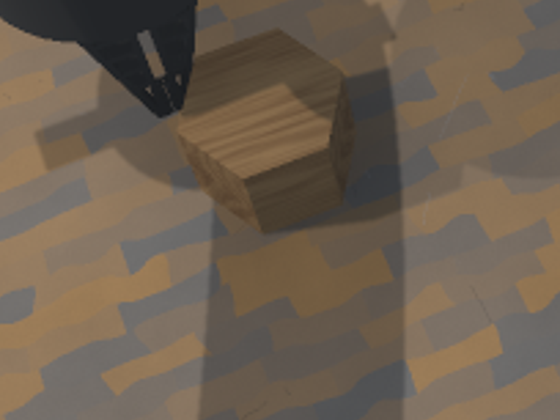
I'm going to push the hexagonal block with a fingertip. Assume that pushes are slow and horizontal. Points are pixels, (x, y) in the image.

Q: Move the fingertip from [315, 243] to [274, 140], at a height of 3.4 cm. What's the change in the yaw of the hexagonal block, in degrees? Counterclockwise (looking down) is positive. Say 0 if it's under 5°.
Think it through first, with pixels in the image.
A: In the image, it goes mostly up.
The center of mass is at [270, 132]. Projected to the push's height, it's at [263, 110].
The push's line passes through the center of mass.
Pushing up, through the center of mass, slides it with almost no turn.
Answer: 0
